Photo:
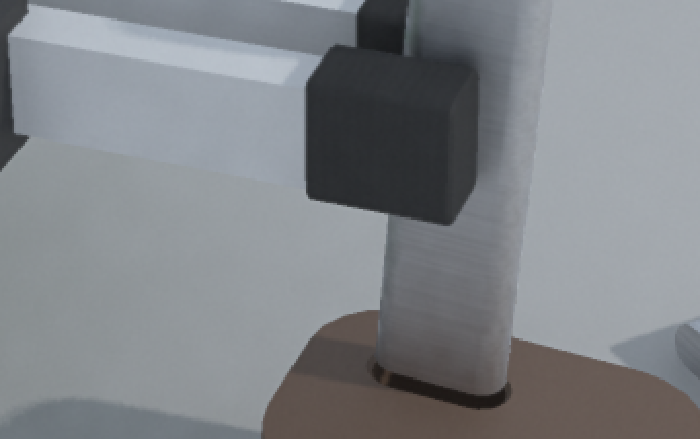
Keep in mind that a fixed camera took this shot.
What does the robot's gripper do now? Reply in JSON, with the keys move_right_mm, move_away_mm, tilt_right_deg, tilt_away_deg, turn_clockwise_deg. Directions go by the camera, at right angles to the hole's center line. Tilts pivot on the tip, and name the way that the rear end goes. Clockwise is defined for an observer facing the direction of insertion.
{"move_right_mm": 0.0, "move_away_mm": 0.0, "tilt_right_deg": 0, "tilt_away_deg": 0, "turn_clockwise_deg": 0}

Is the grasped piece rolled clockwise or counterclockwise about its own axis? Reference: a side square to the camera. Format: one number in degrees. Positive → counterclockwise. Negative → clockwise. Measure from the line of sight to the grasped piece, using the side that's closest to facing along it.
-15
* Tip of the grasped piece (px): (440, 367)
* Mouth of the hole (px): (439, 378)
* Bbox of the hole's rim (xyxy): [372, 350, 506, 406]
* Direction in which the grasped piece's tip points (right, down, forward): [-0.07, 0.80, 0.59]
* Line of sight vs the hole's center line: 53°
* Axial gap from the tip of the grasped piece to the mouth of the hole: 2 mm
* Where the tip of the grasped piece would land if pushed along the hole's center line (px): (439, 378)
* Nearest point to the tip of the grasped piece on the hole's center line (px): (440, 367)
